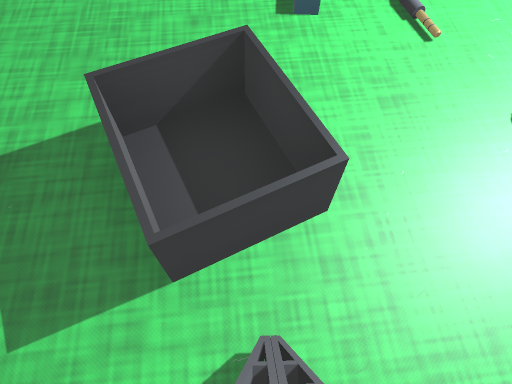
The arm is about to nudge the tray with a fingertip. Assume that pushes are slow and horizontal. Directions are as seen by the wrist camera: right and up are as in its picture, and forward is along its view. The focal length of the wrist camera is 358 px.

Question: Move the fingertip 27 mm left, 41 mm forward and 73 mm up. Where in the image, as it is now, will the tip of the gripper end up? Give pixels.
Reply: (220, 188)

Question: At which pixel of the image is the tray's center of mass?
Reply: (213, 152)

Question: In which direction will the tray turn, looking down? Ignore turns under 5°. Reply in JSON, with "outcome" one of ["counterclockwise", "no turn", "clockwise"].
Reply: {"outcome": "no turn"}
